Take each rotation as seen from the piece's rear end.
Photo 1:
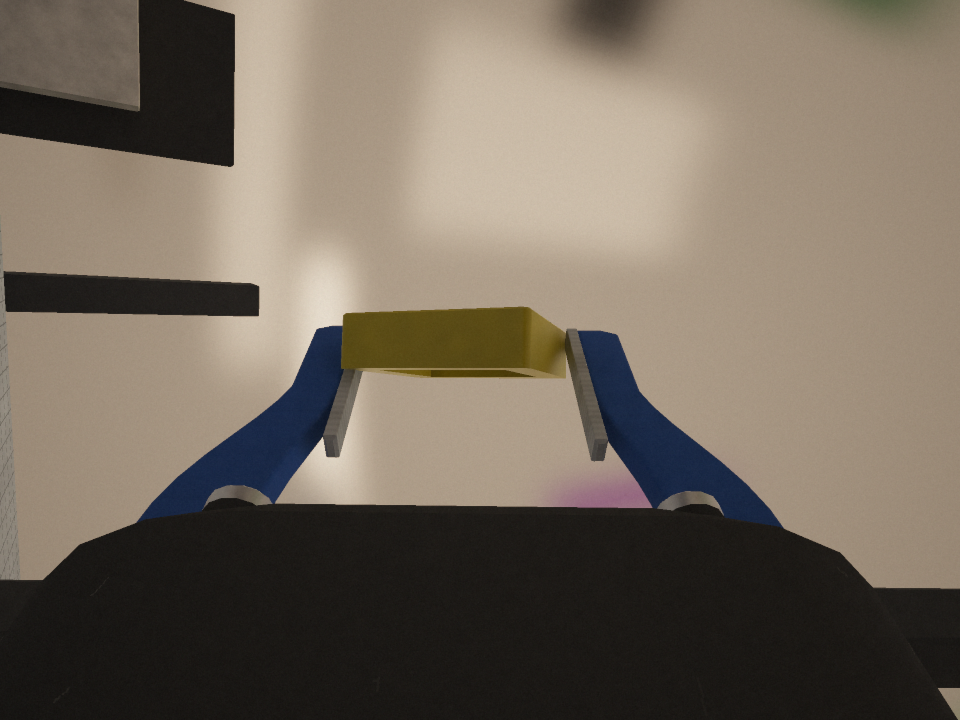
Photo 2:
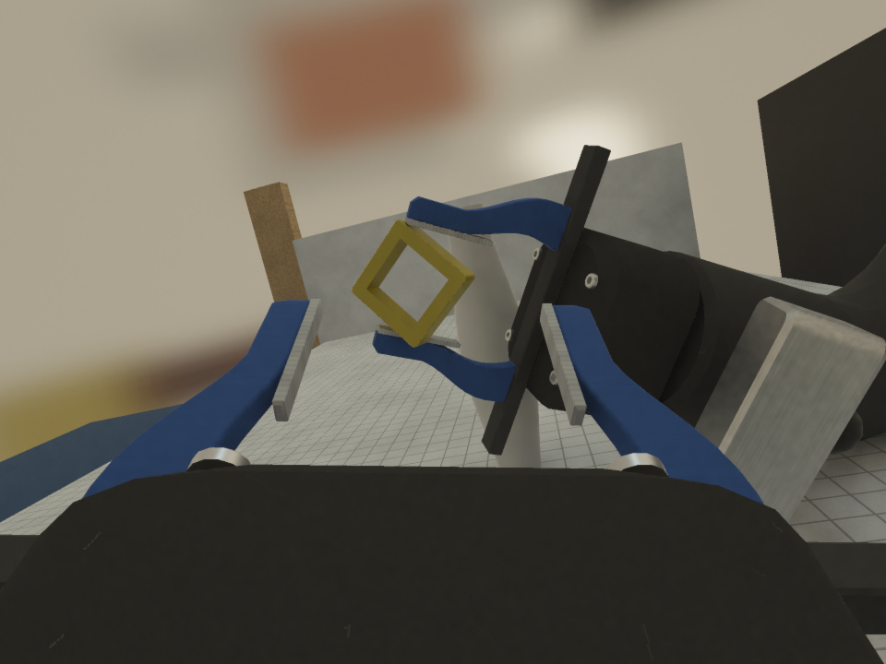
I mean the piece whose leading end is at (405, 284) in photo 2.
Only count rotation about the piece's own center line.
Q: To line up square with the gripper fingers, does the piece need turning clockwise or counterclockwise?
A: Clockwise

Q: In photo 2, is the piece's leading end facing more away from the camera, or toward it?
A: Toward
